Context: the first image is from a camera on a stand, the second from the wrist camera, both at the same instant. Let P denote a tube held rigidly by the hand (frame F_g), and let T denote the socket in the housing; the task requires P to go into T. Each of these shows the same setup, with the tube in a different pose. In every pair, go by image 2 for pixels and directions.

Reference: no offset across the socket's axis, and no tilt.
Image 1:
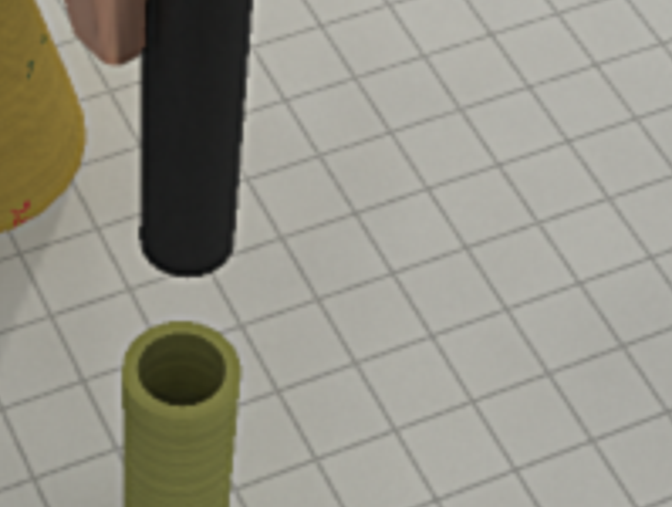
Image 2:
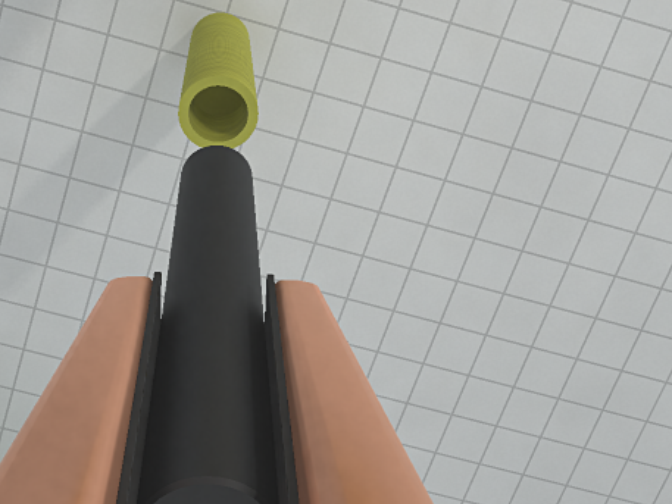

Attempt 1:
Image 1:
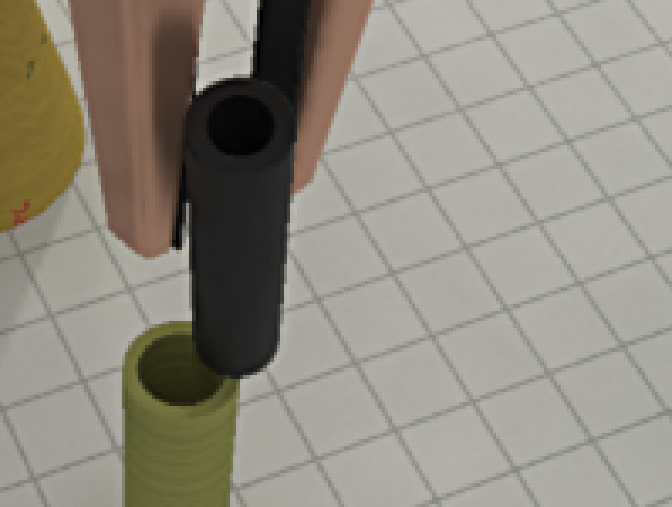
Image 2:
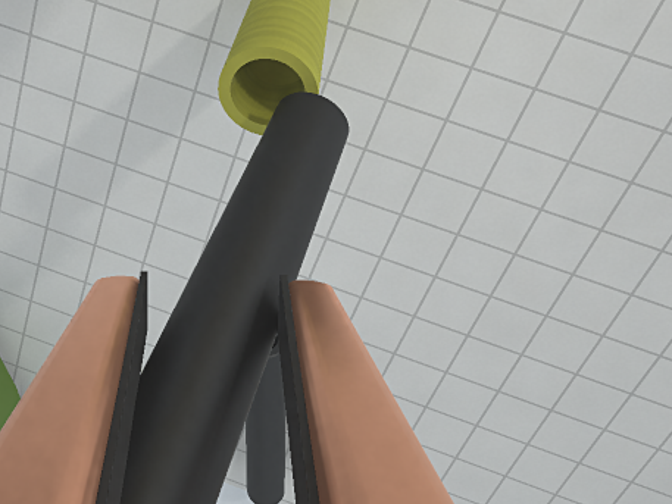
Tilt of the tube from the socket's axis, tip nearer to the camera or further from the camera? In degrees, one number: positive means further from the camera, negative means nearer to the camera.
-11
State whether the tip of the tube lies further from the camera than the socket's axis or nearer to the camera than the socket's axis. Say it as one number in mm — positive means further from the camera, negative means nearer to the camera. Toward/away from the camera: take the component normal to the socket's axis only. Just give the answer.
1.4
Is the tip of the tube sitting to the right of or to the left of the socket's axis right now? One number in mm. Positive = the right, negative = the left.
7.4

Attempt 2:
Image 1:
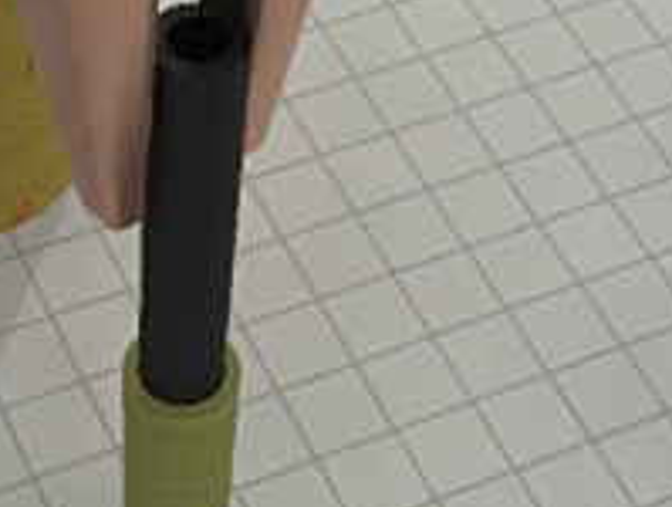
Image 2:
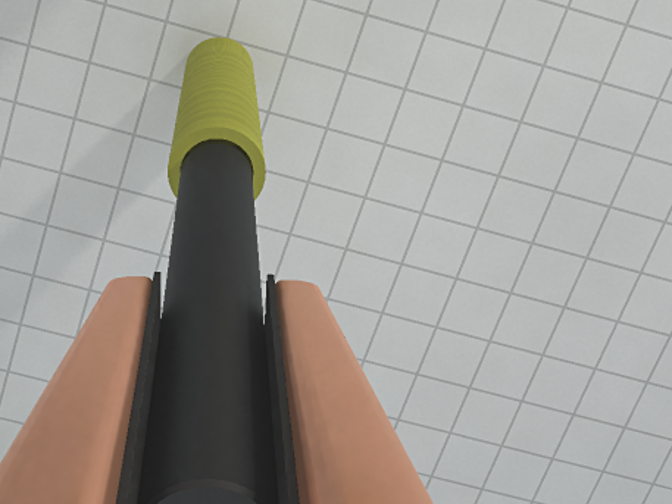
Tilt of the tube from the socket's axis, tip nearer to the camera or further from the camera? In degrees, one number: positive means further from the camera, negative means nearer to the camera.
0
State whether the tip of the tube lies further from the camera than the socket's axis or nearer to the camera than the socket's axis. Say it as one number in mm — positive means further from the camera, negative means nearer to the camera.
0.1
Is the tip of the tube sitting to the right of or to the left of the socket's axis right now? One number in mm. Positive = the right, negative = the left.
-0.1

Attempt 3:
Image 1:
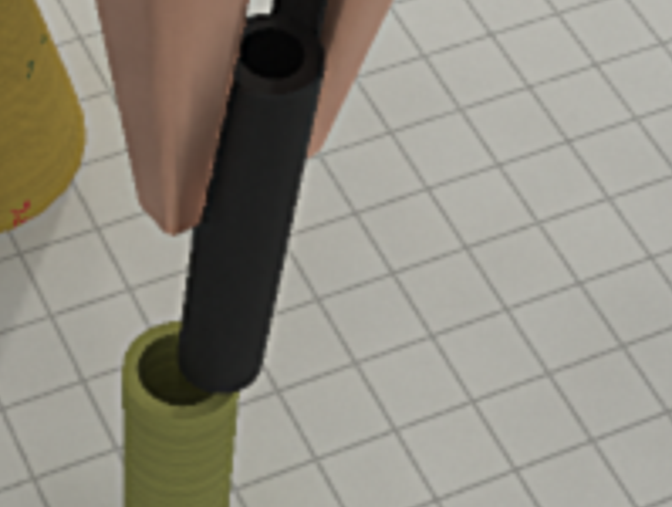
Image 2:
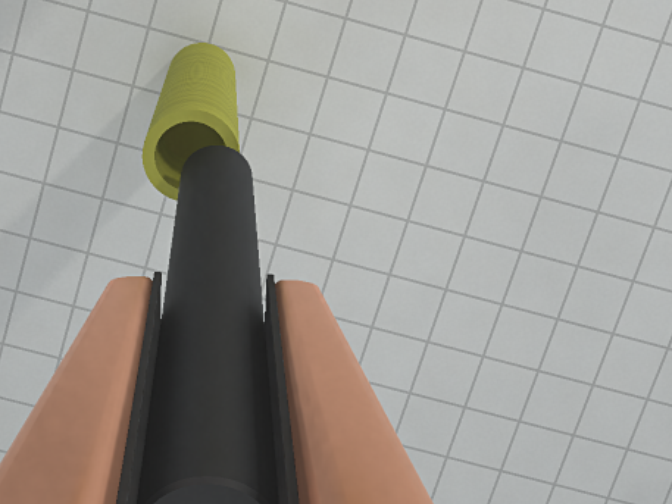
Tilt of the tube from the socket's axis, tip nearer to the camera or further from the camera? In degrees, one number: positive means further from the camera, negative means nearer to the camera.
-4
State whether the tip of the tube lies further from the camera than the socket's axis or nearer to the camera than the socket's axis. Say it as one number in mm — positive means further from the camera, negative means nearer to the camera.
2.4
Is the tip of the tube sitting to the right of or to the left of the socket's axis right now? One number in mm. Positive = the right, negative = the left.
4.3

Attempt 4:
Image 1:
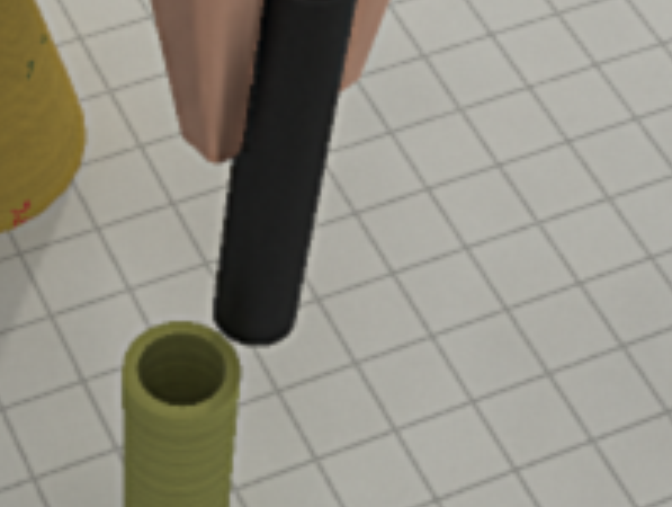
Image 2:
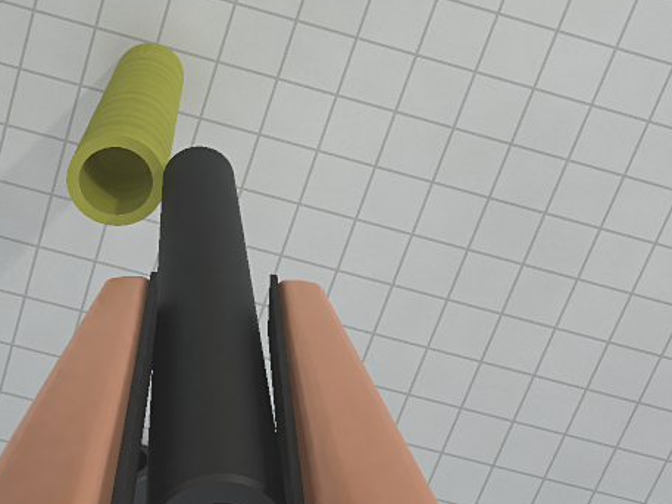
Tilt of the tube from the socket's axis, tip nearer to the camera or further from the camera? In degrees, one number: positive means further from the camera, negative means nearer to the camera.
1
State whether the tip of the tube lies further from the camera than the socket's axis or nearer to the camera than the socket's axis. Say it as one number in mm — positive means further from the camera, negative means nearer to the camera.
-3.1
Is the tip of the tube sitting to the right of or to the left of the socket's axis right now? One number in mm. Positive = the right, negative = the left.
12.8

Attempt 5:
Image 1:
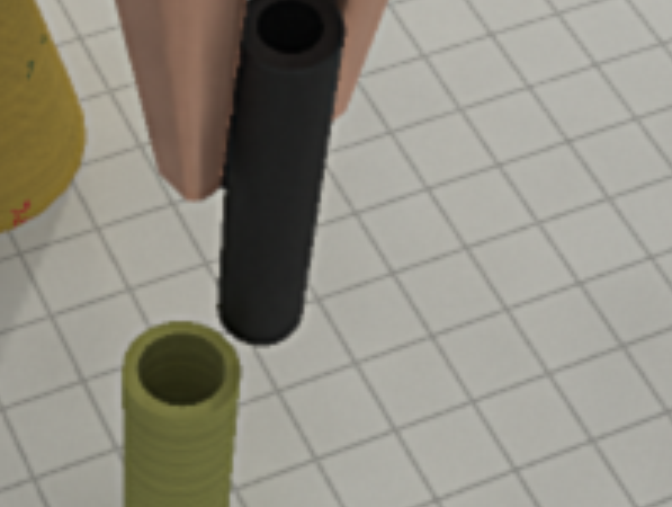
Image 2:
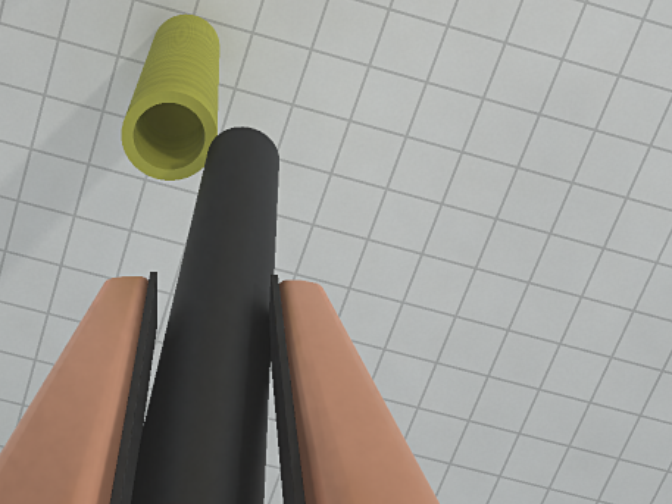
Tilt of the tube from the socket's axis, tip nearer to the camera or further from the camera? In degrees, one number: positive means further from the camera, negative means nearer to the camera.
-6
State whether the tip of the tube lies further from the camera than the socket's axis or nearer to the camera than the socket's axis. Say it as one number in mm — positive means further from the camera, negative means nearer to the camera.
0.8
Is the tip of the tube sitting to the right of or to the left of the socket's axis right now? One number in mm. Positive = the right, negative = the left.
12.0
